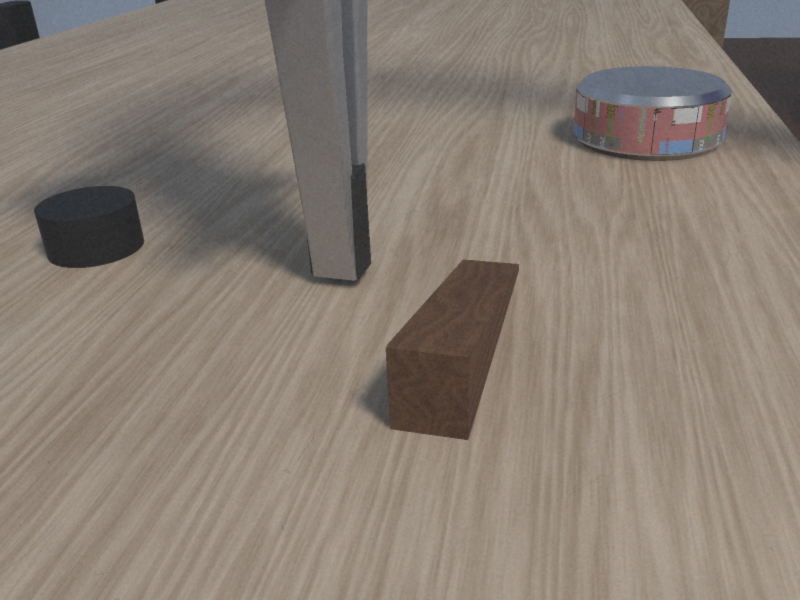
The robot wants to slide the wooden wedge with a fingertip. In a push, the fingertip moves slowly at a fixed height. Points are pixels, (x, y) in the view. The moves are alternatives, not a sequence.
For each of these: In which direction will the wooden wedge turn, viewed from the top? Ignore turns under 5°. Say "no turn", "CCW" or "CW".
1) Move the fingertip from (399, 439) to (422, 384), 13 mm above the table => no turn
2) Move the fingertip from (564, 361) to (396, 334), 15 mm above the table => CW
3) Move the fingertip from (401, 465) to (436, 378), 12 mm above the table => no turn
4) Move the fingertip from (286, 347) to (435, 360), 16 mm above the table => CCW
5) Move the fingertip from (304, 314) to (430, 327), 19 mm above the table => CCW
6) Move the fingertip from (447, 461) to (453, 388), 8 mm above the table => no turn
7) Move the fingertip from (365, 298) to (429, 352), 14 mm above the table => CCW
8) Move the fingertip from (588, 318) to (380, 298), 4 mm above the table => CCW
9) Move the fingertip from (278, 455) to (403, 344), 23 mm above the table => no turn
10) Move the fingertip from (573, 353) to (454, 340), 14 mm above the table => CW
